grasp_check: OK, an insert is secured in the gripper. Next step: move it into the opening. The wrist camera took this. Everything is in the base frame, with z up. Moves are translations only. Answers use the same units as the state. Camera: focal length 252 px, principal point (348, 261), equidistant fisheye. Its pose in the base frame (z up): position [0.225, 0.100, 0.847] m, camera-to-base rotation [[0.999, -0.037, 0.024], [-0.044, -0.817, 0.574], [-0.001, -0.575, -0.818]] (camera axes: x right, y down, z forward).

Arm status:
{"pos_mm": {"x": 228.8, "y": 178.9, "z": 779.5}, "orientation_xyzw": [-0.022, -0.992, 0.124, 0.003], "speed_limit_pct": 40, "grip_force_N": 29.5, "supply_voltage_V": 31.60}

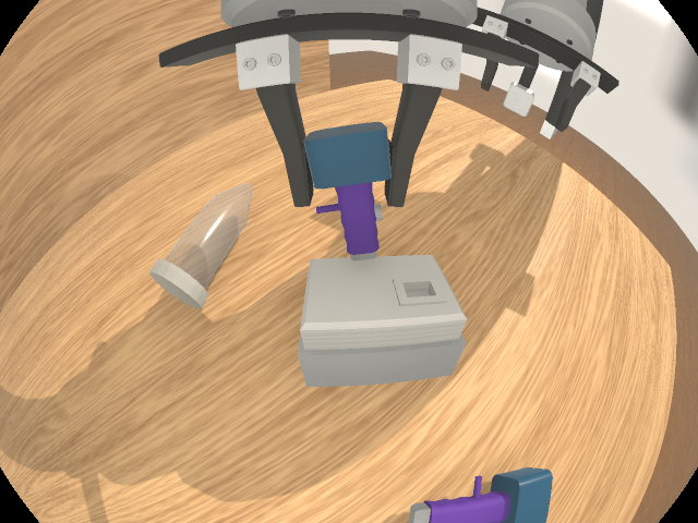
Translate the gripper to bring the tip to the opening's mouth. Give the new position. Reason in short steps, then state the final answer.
Now at {"x": 228.8, "y": 178.9, "z": 779.5}
Move by {"x": 20.5, "y": -24.2, "z": 8.0}
x: 228.8 + 20.5 = 249.3
y: 178.9 - 24.2 = 154.7
z: 779.5 + 8.0 = 787.5
=> {"x": 249.3, "y": 154.7, "z": 787.5}
